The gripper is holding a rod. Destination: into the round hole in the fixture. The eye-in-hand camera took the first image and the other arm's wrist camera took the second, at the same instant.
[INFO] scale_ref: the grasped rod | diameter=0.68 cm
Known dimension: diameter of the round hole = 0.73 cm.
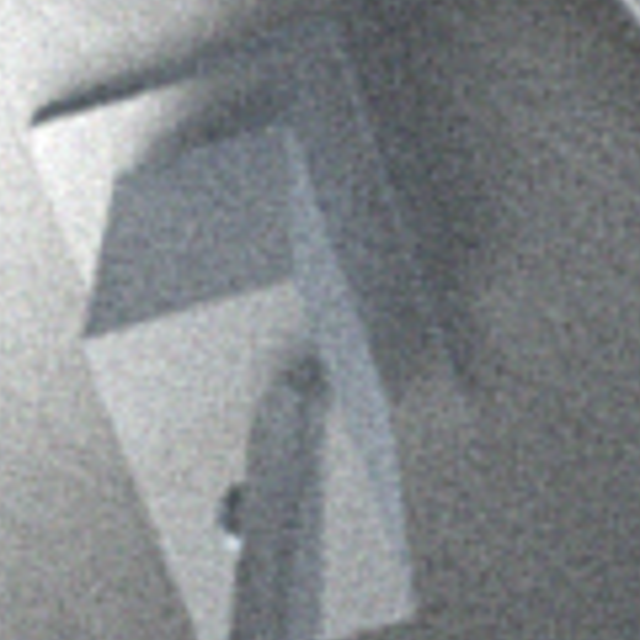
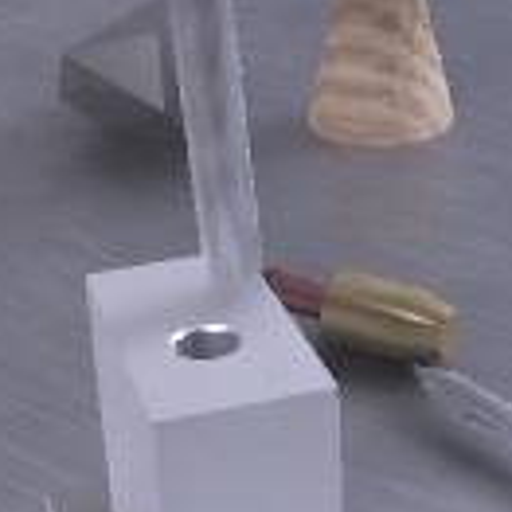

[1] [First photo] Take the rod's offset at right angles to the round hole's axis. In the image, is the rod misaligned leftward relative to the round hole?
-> No

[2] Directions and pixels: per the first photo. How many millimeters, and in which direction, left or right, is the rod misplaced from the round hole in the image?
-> 3 mm, right

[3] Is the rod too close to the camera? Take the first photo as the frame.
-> Yes.

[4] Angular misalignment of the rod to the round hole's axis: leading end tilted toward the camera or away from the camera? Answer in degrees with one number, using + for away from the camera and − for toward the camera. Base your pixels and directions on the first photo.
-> -0.1
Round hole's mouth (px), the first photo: [260, 516]
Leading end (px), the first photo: [289, 420]
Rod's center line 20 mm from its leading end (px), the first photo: [279, 575]
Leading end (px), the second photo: [233, 268]
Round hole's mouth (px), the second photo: [206, 341]
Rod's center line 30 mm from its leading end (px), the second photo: [201, 15]
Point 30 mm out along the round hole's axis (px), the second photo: [186, 80]
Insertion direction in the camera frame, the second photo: [0.06, 0.87, 0.48]
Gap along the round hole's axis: 3 mm
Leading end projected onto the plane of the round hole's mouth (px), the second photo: [235, 291]
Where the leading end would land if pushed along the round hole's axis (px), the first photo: [289, 400]
